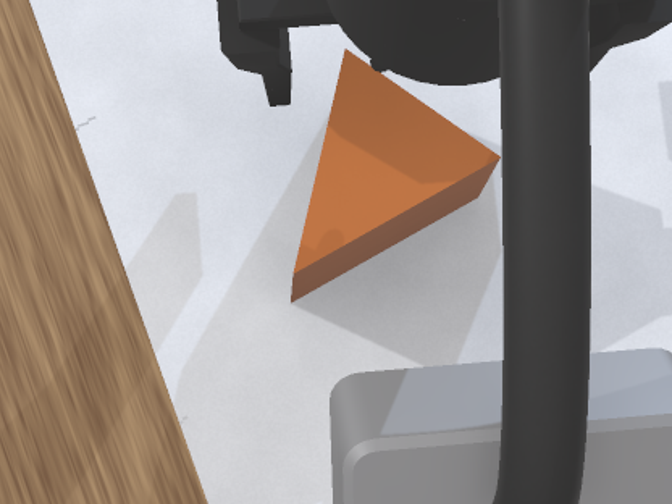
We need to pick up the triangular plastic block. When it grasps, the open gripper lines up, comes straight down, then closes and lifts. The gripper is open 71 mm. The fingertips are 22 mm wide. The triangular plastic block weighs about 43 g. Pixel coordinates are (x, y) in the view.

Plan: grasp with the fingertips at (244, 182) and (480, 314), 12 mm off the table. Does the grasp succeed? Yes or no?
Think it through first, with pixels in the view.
Way in: clear.
The fingers overlap it by 25 mm from their tips.
Width at the pads: 25 mm
Once gripped, the pads press on it about 25° from head-on.
Weight: about 43 g
Center of mass: (374, 179), 15 mm horizontally from the middle of where it's gripped
The pads can hold that.
Answer: Yes
